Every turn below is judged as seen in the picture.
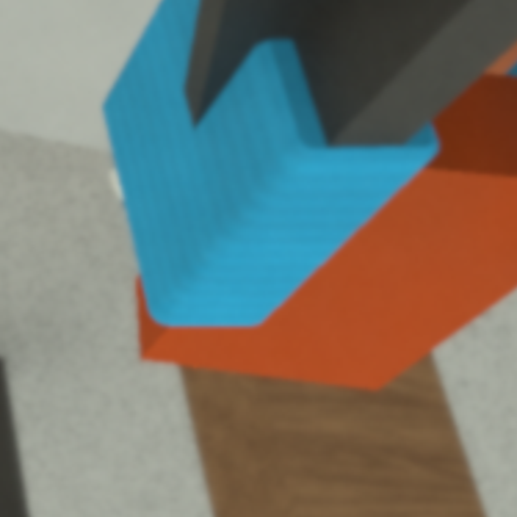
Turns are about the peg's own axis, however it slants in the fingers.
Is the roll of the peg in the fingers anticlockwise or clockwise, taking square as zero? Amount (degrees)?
Clockwise, 8 deg
